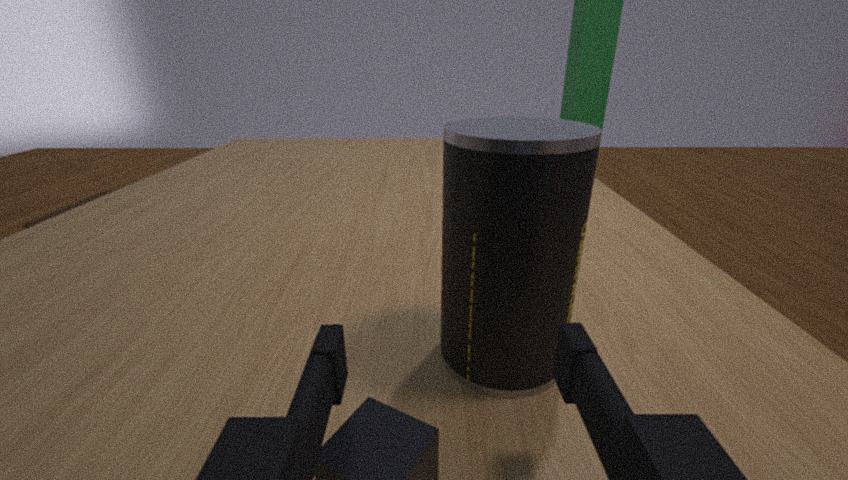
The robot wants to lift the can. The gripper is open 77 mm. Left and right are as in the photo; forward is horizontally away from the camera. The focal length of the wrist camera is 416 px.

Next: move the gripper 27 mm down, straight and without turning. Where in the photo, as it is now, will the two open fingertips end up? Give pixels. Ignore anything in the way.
(351, 405) and (547, 404)

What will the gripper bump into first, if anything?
The cube
